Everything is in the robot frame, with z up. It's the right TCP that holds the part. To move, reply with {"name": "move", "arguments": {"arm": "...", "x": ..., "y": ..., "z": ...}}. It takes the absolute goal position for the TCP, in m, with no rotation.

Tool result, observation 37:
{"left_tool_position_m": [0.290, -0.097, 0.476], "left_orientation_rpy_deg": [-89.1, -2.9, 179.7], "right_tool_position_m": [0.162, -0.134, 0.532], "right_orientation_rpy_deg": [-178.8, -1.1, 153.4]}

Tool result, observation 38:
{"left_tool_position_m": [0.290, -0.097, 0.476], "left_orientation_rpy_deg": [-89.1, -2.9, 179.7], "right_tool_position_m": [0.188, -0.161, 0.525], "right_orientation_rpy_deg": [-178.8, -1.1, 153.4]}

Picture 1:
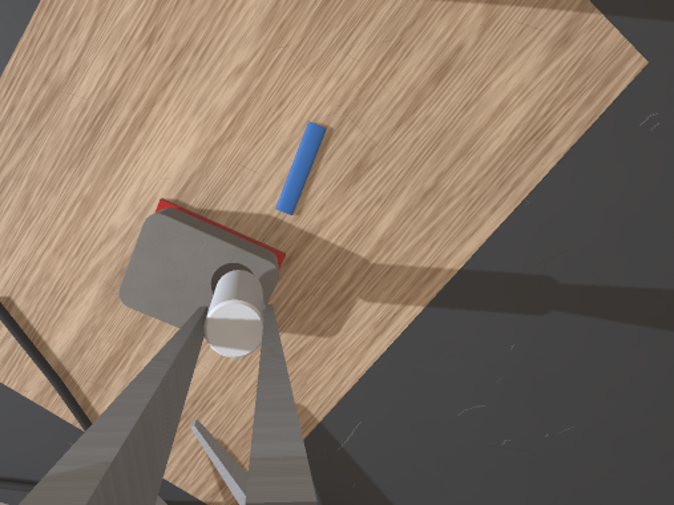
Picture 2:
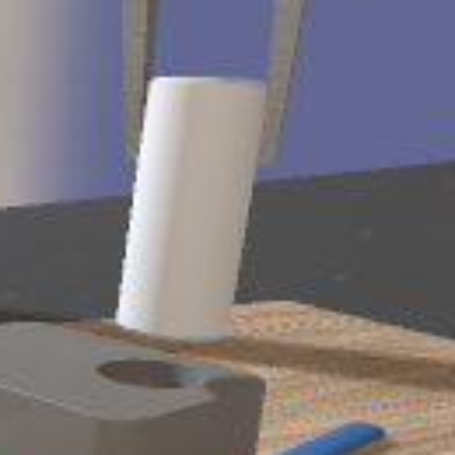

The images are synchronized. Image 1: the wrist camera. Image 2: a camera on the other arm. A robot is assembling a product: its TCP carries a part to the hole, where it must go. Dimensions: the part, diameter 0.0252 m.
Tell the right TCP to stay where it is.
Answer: {"name": "move", "arguments": {"arm": "right", "x": 0.188, "y": -0.161, "z": 0.525}}

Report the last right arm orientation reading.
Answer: [-178.8, -1.1, 153.4]

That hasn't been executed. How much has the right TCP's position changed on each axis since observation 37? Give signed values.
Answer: [0.026, -0.027, -0.007]
